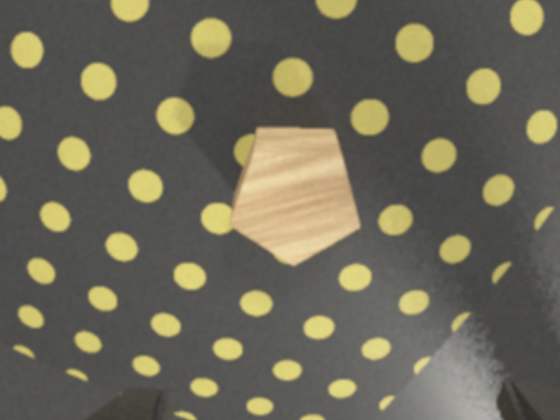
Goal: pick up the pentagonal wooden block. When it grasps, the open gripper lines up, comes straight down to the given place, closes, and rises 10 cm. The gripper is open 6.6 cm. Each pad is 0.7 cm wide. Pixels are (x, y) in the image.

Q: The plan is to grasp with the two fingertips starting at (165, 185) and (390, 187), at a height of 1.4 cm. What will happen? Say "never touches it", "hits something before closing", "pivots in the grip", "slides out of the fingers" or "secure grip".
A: secure grip
